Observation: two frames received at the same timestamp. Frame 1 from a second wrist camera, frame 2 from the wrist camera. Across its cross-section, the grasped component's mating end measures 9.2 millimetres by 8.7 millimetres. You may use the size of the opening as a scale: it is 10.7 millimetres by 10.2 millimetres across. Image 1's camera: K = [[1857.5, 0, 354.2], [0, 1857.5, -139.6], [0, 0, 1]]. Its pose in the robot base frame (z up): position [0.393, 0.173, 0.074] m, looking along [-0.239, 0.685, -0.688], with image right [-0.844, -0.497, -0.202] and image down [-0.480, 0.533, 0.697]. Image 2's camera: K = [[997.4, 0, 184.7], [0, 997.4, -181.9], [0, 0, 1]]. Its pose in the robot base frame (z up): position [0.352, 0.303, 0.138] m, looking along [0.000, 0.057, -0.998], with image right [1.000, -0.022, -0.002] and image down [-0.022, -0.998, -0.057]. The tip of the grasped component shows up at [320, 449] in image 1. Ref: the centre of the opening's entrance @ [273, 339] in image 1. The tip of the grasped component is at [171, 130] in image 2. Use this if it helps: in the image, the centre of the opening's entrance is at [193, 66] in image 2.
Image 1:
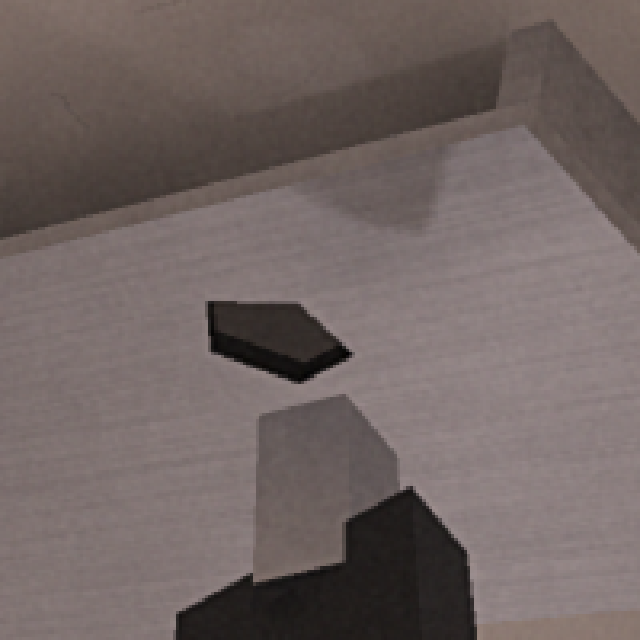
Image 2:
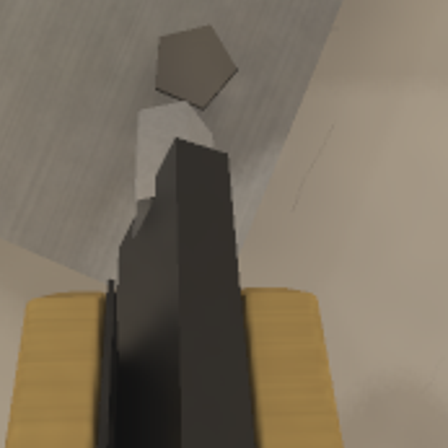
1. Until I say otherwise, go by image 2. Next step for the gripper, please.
Tilt the grasped component's back end 26 degrees up in the image, pivoting on its tip. Move the grasped component 2.6 mm right and 5.6 mm up in the image. Then push it straight in.
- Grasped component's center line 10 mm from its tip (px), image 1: [321, 567]
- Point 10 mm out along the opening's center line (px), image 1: [237, 476]
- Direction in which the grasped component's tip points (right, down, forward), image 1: [-0.02, -0.39, 0.92]
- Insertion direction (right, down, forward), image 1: [0.20, -0.70, 0.69]
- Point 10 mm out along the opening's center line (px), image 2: [193, 83]
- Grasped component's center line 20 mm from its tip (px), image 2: [173, 268]
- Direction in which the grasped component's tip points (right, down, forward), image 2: [-0.02, -0.39, 0.92]
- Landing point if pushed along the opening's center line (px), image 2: [172, 112]
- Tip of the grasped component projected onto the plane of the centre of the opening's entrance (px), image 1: [348, 327]
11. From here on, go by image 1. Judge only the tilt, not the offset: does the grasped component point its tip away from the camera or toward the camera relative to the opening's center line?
Away
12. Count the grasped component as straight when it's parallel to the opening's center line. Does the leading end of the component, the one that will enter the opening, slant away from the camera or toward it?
away
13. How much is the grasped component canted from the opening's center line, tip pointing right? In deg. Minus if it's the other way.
-9
